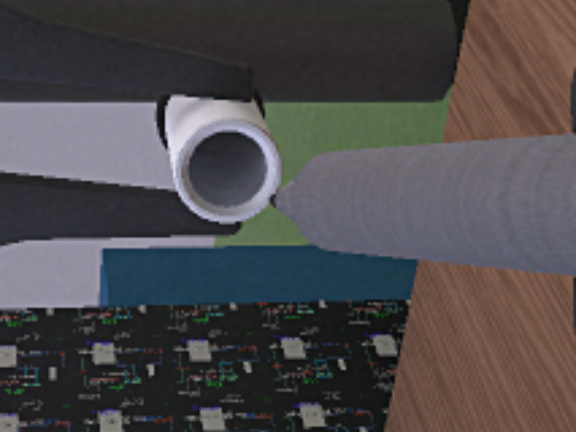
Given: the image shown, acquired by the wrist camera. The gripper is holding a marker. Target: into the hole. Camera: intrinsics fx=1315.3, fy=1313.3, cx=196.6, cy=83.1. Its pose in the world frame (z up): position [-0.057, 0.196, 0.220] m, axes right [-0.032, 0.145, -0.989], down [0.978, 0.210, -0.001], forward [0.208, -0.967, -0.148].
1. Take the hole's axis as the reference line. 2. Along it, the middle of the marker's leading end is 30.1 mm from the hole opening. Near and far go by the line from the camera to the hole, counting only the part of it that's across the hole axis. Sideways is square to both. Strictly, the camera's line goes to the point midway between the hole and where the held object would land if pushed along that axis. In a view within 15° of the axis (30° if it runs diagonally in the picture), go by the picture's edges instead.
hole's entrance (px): (228, 171)
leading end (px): (272, 200)
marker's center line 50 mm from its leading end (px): (429, 202)
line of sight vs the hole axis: 16.8°
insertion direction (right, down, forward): [-0.07, -0.21, 0.98]
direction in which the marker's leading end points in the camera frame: [-0.31, 0.08, 0.95]
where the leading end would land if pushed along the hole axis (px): (251, 148)
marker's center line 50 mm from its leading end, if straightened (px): (327, 329)
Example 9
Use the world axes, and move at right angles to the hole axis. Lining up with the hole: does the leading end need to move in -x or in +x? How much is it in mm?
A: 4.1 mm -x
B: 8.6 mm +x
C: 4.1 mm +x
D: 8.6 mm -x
C
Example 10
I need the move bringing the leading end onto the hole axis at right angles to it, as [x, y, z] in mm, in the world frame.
[4.1, -0.3, 3.8]
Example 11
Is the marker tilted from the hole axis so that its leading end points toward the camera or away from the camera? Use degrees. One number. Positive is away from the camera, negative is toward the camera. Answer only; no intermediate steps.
+10.7
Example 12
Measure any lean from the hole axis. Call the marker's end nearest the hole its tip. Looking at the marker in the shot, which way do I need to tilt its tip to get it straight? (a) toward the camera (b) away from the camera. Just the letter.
a
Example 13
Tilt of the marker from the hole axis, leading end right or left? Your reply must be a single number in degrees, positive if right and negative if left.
-18.9
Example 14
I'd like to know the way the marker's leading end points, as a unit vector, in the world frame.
[0.28, -0.94, 0.16]
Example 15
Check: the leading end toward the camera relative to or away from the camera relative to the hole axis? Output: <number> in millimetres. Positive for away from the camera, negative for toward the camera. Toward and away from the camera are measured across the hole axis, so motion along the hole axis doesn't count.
-2.3
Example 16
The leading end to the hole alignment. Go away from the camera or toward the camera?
away
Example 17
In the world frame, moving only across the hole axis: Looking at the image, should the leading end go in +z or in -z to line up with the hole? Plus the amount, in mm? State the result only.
+z, 3.8 mm
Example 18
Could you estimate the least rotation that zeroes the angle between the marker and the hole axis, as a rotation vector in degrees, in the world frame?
[14, 1, -17]
